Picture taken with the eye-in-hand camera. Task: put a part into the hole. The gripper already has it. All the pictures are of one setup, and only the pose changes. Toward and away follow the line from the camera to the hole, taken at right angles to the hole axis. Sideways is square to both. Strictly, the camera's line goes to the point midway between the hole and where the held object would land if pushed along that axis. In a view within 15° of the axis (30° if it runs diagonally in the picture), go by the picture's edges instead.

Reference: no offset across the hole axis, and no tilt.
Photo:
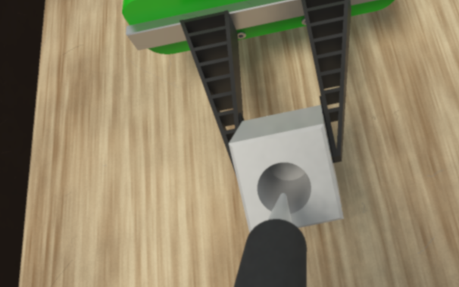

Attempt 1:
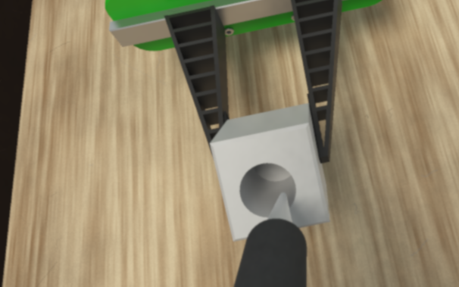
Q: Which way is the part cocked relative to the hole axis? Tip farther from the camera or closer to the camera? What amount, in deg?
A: 0 deg

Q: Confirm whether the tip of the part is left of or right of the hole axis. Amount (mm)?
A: 5.1 mm right

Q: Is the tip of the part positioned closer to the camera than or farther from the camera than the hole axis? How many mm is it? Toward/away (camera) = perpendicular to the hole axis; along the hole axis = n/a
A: 0.7 mm farther
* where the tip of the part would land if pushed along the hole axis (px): [283, 195]
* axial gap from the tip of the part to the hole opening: 0.2 mm

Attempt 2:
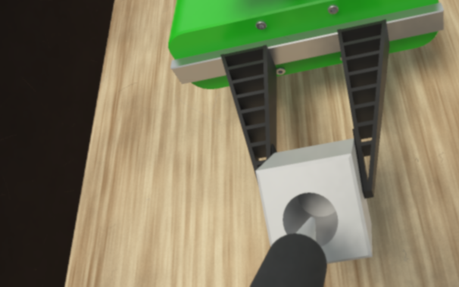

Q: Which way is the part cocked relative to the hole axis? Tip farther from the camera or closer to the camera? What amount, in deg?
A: 0 deg

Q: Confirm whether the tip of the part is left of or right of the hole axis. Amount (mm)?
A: 0.5 mm right

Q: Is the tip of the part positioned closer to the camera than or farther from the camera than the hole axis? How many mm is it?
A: 0.9 mm closer
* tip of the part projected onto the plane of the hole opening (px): [312, 218]
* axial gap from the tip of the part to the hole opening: 1.8 mm

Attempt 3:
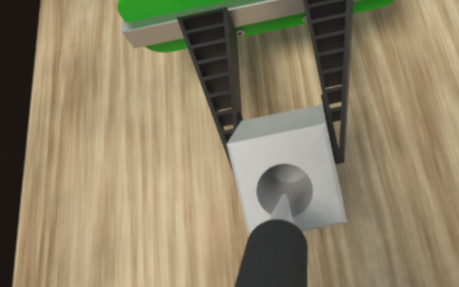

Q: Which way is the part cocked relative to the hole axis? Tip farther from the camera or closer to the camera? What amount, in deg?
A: 0 deg

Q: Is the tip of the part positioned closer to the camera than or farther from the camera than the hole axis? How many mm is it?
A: 1.8 mm farther
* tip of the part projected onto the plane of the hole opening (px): [284, 196]
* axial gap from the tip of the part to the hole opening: 0.2 mm

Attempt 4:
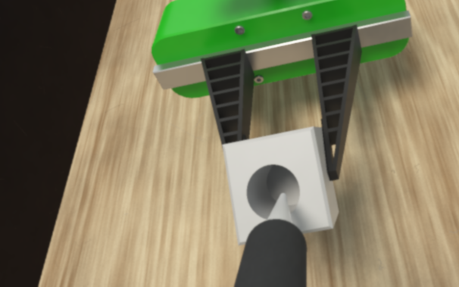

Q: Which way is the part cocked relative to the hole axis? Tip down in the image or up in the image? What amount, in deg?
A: 14 deg up

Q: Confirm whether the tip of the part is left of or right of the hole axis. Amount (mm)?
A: 4.4 mm right

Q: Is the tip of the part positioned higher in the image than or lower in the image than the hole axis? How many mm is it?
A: 0.5 mm lower
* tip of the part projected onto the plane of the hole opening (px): [286, 193]

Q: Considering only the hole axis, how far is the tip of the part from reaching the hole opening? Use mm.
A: Can't tell exactly when looking along the axis: roughly 0 to 12 mm. A side view would settle it.

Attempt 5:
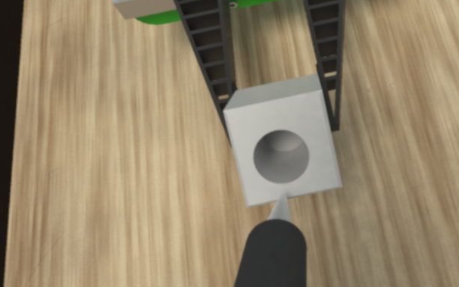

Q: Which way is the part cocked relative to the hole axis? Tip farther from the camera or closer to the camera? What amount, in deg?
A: 2 deg farther

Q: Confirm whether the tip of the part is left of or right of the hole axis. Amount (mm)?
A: 1.5 mm right

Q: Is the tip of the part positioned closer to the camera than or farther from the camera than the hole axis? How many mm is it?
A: 12.0 mm farther
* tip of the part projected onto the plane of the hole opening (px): [283, 192]
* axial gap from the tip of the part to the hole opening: 2.7 mm

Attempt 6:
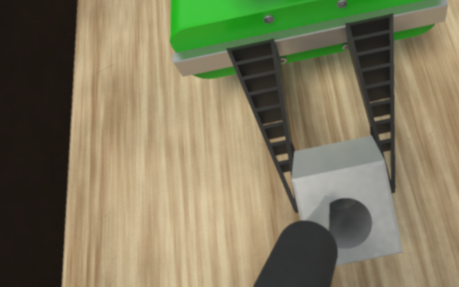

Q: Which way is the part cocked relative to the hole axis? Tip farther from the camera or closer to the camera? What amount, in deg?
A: 2 deg farther

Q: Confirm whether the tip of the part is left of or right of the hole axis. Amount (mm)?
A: 5.0 mm left

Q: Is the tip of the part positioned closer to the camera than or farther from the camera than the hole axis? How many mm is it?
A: 13.6 mm closer
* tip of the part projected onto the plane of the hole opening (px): [325, 187]
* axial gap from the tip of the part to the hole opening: 9.4 mm

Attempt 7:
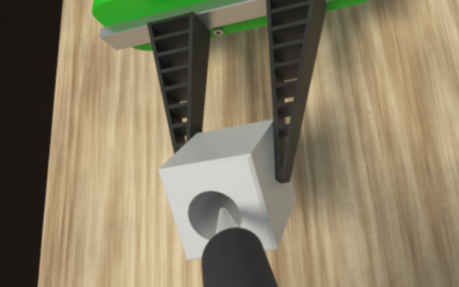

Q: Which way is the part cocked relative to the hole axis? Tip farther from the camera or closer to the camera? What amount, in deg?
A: 22 deg farther

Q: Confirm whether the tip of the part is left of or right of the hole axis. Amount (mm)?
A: 1.2 mm right

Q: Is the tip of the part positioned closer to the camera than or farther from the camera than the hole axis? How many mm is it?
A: 5.2 mm closer
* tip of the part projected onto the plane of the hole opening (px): [225, 206]
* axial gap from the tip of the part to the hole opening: 2.2 mm
